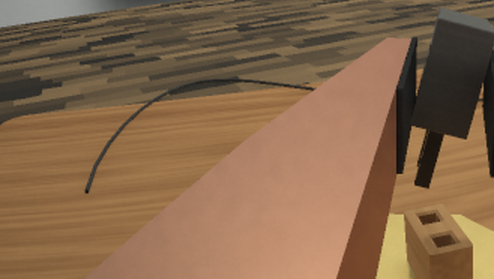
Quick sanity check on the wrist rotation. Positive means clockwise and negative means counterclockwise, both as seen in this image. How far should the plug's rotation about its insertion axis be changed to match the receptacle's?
-21°
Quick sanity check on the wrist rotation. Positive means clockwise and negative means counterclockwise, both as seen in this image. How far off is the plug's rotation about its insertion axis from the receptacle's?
21°
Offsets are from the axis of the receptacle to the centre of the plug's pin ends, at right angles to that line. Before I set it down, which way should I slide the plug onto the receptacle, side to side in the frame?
Right
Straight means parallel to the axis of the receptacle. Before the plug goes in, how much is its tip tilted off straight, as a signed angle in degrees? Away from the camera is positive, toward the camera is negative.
-3°
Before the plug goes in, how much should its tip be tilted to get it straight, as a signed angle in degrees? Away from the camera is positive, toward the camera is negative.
+3°
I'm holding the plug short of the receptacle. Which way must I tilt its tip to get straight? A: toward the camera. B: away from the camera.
B
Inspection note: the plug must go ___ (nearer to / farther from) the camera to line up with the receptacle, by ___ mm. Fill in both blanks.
Farther from, 2.4 mm
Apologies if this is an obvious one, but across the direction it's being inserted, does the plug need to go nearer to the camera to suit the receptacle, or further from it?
further
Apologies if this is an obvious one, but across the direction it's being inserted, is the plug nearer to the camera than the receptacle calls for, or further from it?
nearer
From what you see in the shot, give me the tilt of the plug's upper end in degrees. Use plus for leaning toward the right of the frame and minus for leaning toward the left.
17°
